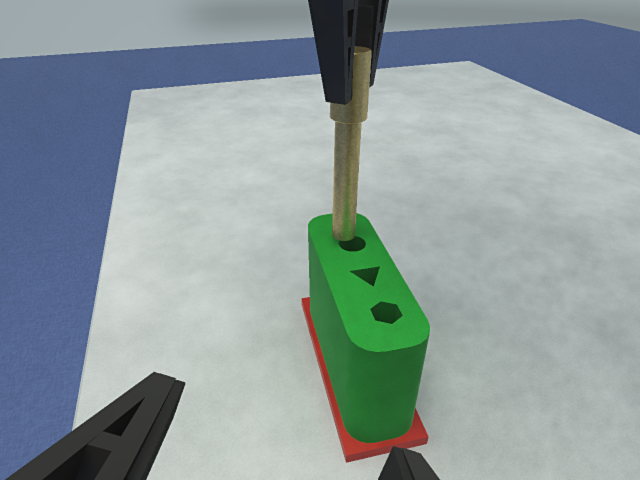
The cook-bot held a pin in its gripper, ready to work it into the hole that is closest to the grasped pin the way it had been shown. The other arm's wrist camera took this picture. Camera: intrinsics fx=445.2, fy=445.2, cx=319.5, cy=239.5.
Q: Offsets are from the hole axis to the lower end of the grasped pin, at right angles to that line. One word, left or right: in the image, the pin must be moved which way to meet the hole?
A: right
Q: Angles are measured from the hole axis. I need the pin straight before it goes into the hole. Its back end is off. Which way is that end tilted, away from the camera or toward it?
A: Away from the camera.
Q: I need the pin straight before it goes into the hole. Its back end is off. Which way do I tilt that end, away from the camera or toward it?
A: Toward the camera.
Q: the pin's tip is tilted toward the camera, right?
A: yes
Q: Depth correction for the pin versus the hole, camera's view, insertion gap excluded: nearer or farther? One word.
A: nearer
